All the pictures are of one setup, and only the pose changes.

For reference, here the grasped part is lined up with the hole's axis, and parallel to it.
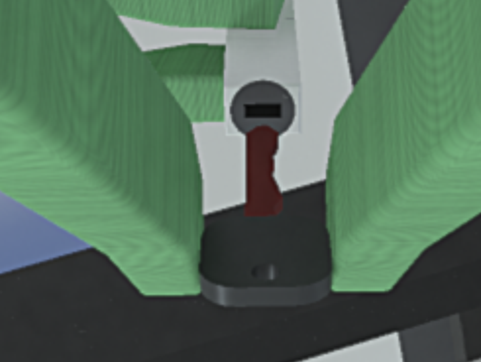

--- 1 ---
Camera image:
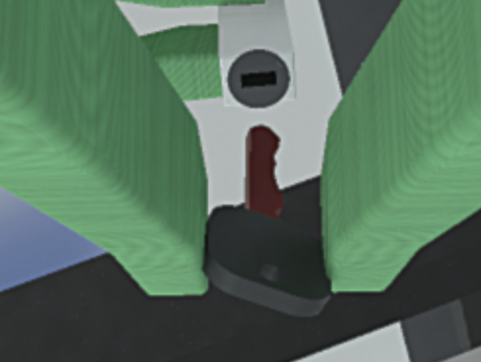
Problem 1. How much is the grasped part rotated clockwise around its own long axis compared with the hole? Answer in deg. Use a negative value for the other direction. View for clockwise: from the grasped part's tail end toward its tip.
26.6
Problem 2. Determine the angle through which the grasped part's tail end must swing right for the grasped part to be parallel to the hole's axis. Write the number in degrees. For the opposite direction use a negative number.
2.2
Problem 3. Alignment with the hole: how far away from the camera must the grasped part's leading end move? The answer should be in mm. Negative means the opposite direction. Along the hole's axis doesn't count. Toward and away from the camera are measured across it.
-1.9
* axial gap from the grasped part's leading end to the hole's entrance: 18.3 mm

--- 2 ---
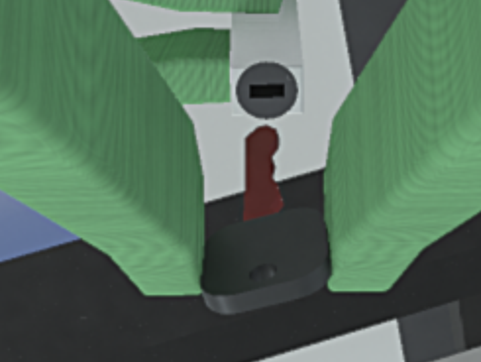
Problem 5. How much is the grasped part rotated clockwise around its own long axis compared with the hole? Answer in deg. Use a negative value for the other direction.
-15.2
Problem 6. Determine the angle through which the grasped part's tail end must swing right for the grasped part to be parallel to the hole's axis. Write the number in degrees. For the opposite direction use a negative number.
0.0
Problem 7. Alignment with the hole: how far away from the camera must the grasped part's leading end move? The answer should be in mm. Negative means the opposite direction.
1.2
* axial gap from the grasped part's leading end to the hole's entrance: 19.2 mm
